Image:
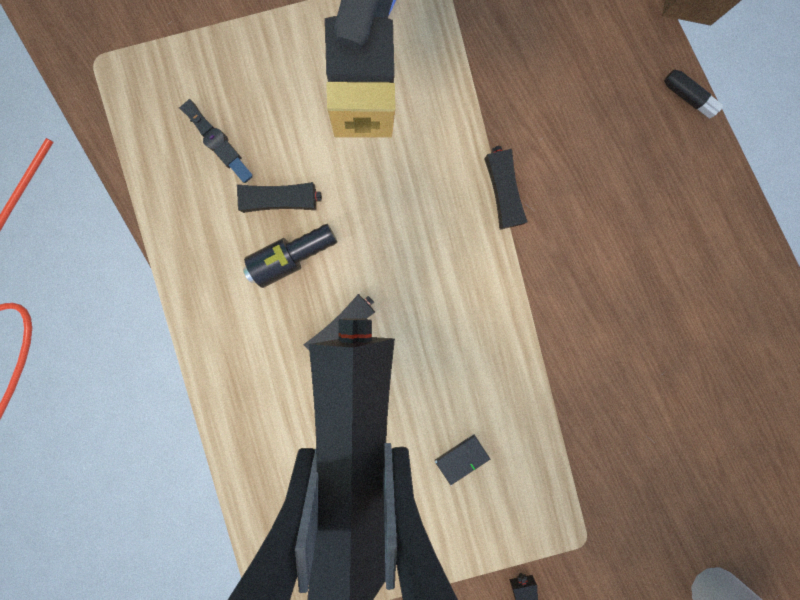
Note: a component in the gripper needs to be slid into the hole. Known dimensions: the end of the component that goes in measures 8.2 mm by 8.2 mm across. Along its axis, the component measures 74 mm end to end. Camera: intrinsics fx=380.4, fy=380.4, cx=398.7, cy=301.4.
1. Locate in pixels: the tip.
[355, 319]

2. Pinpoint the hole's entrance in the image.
[362, 125]

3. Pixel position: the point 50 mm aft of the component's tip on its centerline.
[352, 505]

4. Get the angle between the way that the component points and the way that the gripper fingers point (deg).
70.1°

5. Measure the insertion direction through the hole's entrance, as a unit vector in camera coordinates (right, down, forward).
[-0.03, -1.00, -0.02]

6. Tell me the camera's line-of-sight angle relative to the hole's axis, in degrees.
66.4°

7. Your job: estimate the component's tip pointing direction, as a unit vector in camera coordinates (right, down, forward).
[0.02, -1.00, -0.01]

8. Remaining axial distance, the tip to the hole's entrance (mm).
51.7 mm

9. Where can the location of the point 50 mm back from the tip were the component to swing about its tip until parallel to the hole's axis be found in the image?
[360, 504]

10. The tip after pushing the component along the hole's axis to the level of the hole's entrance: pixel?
[349, 123]

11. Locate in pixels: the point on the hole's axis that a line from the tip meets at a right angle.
[367, 318]

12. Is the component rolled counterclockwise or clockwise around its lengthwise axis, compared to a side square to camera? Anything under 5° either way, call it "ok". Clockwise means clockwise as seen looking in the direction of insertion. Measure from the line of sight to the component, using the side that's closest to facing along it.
Counterclockwise

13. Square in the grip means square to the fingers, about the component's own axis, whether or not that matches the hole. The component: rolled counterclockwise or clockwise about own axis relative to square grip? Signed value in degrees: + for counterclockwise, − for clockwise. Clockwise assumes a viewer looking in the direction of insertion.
28.4

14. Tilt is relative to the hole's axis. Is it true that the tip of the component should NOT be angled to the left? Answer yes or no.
no

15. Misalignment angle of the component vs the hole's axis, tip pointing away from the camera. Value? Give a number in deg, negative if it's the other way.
0.4

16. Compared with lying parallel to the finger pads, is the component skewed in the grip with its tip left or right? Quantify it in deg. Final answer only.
0.0°

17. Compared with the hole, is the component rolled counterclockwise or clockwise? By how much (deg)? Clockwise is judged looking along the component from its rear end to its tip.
Counterclockwise, 28.4°

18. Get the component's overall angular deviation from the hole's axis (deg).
2.4°
